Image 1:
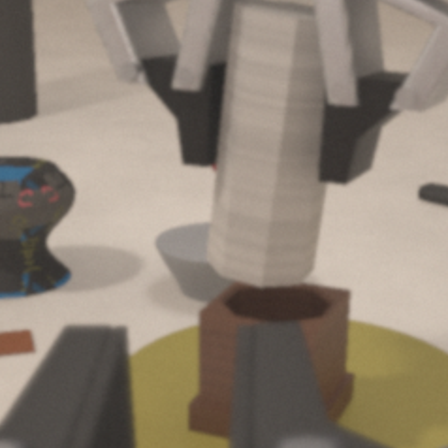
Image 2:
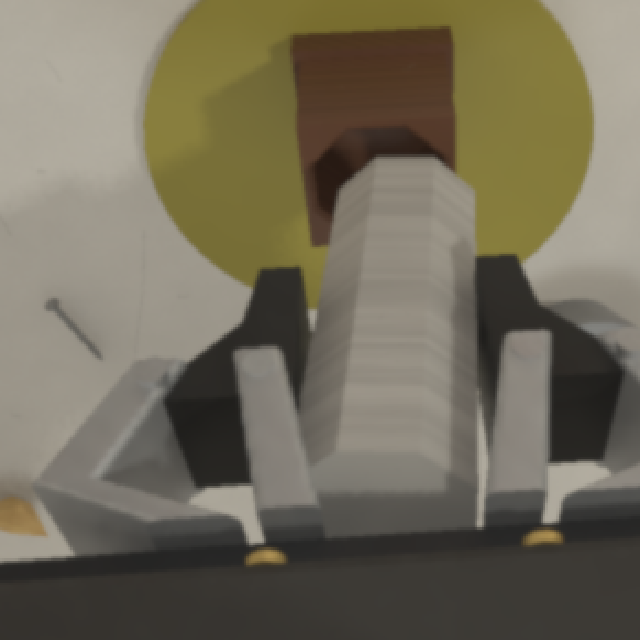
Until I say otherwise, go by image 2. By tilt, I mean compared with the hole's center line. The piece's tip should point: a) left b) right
a
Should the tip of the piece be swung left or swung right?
It should be swung left.
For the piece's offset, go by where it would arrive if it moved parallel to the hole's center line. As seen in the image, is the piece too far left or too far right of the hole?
Too far right
